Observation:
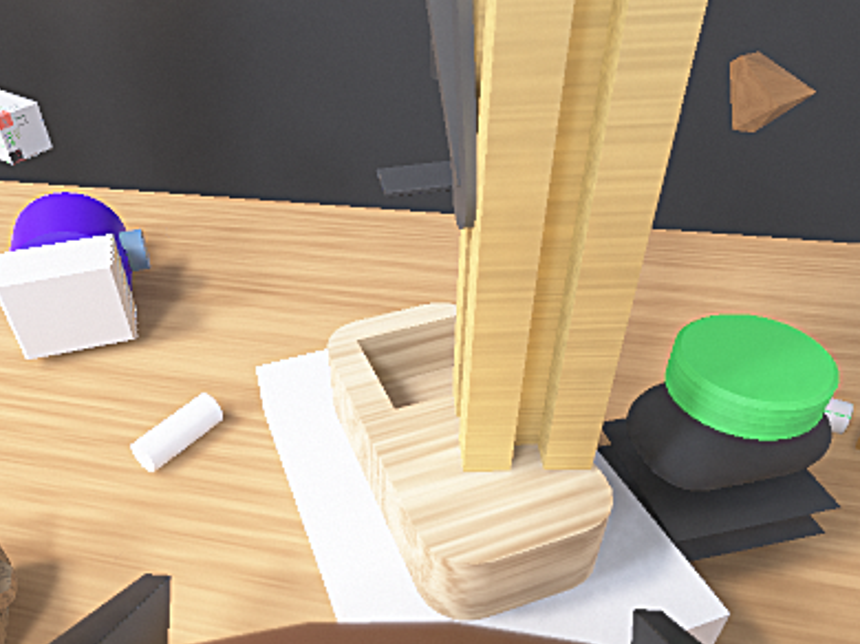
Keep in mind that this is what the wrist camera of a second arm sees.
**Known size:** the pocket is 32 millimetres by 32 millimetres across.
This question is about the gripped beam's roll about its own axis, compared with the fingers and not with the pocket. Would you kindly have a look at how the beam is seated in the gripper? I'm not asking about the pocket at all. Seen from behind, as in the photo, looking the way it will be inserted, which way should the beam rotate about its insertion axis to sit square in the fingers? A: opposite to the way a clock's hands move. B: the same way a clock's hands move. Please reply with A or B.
A
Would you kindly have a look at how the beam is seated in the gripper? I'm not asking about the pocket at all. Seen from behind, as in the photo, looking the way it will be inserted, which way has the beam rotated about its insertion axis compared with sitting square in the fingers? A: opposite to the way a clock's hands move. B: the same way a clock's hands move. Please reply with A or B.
B
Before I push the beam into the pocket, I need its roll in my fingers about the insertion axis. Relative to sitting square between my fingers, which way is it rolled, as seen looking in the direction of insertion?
Clockwise
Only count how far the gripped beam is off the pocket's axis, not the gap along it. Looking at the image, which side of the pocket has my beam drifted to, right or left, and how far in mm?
Right, 24.8 mm
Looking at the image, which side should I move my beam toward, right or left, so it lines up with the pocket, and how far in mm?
Left, 24.8 mm
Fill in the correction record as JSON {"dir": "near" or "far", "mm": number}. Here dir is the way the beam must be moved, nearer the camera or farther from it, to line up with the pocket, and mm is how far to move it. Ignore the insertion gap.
{"dir": "far", "mm": 25.2}
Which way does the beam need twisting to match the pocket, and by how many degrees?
Counterclockwise, 19°
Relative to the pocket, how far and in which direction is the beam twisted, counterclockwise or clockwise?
It's twisted 19° clockwise.
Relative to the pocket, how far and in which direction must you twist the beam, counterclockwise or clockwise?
Twist it 19° counterclockwise.
